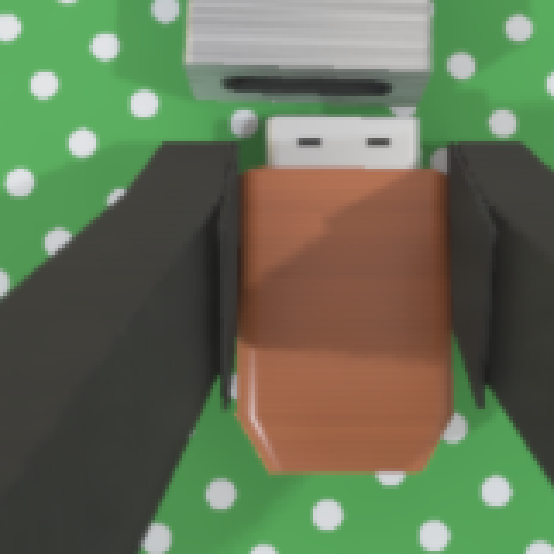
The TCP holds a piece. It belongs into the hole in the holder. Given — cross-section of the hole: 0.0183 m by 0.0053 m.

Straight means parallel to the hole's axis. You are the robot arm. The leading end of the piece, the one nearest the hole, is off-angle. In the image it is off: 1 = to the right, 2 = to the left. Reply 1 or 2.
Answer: 2
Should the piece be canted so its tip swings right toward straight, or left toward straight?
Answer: Right
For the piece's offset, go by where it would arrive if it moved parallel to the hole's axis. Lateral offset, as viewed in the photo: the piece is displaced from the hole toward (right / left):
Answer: Right
